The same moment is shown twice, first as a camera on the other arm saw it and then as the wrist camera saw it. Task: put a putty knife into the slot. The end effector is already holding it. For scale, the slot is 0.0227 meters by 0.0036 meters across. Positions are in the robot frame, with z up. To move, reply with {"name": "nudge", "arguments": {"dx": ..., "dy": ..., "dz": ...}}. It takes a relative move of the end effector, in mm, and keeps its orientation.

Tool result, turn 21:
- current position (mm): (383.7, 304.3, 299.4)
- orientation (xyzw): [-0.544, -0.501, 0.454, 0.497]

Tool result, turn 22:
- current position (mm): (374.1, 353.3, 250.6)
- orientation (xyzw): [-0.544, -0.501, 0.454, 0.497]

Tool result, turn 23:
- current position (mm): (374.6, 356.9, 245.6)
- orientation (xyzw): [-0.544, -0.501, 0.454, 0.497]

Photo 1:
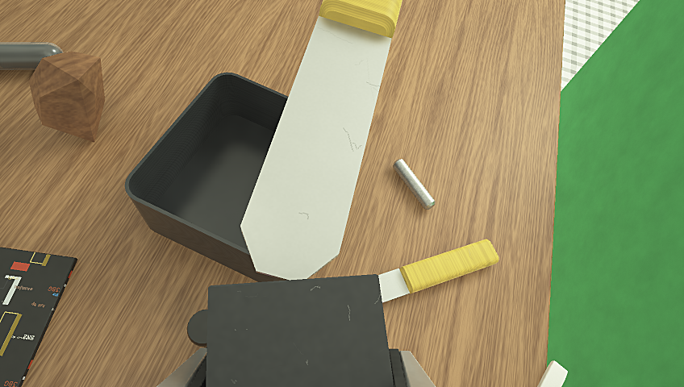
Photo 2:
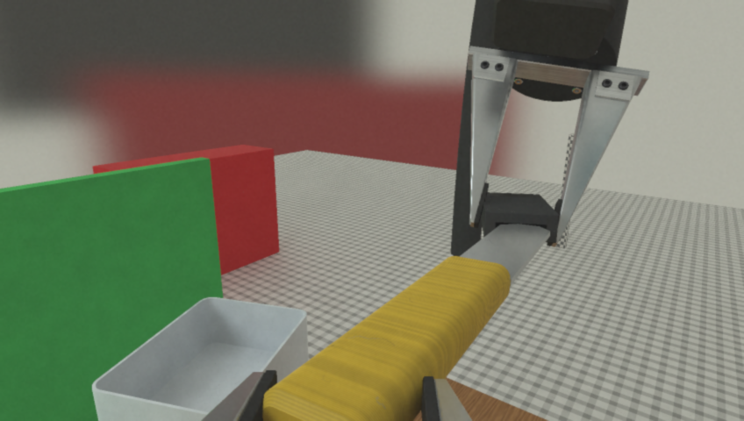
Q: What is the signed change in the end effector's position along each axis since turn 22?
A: (0.5, 3.6, -5.0)
